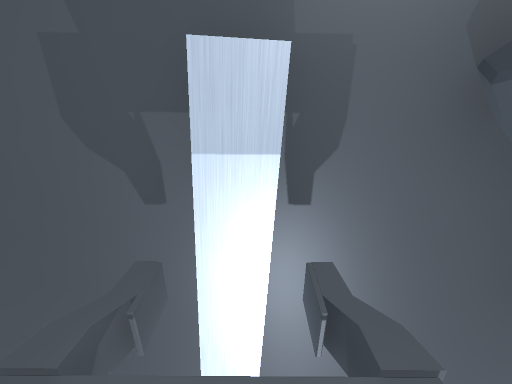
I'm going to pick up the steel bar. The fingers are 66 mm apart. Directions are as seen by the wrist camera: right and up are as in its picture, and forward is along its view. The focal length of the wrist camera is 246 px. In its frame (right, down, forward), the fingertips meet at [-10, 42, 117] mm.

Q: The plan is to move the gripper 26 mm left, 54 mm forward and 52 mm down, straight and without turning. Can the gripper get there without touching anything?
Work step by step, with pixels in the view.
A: Path of the gripper's tip: [234, 281] to [204, 327]
Height above the table: 38 mm to 8 mm
After 53 mm, a finger hits the steel bar at [265, 311].
Answer: No

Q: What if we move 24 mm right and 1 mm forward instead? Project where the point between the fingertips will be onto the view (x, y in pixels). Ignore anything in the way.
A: [284, 280]

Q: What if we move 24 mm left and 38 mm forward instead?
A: [201, 258]

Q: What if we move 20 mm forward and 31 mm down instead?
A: [237, 324]

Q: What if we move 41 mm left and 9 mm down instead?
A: [148, 299]

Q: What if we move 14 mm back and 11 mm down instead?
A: [231, 320]
